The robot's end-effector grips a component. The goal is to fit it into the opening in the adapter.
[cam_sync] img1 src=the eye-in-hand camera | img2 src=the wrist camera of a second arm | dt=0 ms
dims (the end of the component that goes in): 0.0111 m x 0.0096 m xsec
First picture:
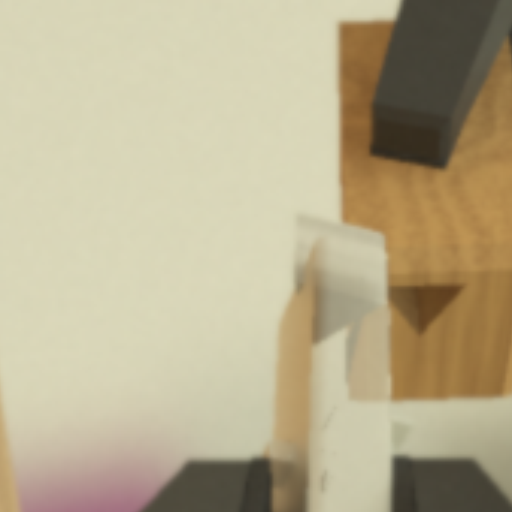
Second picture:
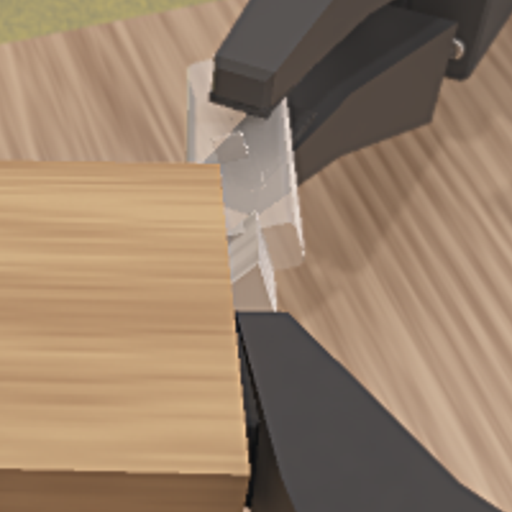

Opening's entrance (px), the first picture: (421, 303)
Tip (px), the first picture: (331, 240)
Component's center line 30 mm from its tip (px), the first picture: (328, 431)
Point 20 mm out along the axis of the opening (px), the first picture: (432, 423)
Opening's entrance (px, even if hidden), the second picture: (147, 243)
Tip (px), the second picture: (246, 295)
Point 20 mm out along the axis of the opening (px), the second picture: (145, 153)
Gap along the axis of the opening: 2.6 mm
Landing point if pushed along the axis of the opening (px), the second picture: (247, 307)
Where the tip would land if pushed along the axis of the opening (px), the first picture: (331, 225)
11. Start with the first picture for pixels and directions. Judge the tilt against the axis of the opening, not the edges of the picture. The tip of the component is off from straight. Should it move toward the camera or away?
toward
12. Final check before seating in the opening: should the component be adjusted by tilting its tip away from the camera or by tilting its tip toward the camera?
It should be adjusted by tilting its tip 3° toward the camera.
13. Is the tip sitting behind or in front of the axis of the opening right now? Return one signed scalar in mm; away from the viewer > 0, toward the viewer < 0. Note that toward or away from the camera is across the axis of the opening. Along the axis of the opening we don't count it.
-15.3
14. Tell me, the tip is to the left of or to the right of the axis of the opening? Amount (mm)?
Left, 10.8 mm
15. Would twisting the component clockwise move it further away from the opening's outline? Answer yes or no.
Yes
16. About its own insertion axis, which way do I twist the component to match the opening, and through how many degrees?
Counterclockwise, through 20 degrees.
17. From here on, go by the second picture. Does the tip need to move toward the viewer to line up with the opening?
Yes
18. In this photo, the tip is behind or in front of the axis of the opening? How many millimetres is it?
Behind, 13.4 mm
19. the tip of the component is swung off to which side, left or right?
left
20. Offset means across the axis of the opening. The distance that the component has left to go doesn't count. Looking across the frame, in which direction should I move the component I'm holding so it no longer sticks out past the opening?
To the left.
